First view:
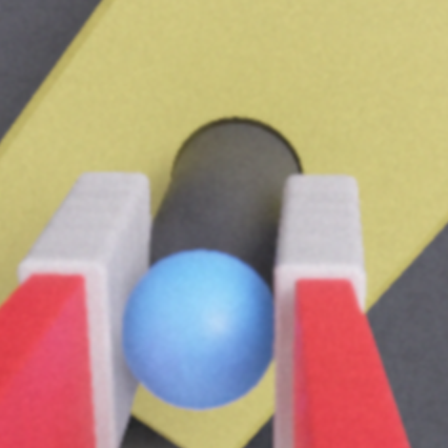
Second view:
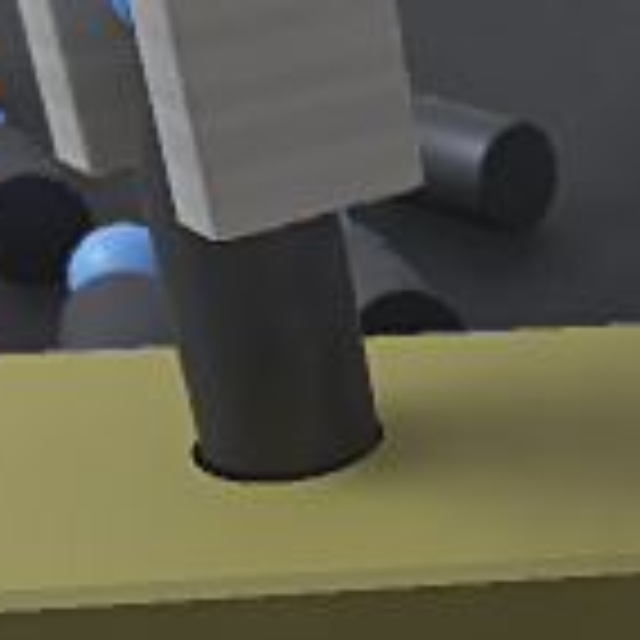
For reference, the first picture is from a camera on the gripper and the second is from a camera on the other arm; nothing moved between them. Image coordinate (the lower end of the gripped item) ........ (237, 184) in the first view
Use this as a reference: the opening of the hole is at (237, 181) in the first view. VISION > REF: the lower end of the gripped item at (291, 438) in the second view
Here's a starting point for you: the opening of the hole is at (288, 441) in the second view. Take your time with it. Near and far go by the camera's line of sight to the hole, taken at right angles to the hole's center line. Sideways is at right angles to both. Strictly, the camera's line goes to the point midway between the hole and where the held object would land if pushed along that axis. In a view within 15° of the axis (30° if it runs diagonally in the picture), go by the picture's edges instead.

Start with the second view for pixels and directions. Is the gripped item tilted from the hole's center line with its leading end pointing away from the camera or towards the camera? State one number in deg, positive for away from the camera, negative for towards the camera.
0.4
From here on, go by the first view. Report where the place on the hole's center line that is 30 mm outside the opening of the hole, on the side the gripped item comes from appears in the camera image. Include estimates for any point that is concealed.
(222, 245)
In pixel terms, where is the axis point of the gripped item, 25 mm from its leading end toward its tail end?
(224, 235)
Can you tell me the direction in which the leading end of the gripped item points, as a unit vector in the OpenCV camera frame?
[0.06, -0.35, 0.94]
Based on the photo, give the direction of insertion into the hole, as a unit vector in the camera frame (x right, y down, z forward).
[0.05, -0.35, 0.93]
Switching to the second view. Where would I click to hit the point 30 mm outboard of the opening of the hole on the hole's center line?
(239, 208)
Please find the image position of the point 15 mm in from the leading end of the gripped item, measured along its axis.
(267, 326)
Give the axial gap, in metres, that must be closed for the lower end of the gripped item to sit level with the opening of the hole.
0.0002 m
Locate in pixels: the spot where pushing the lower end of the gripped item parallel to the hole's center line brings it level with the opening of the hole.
(291, 440)
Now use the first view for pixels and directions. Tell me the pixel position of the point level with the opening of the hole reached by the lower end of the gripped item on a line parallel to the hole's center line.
(237, 183)
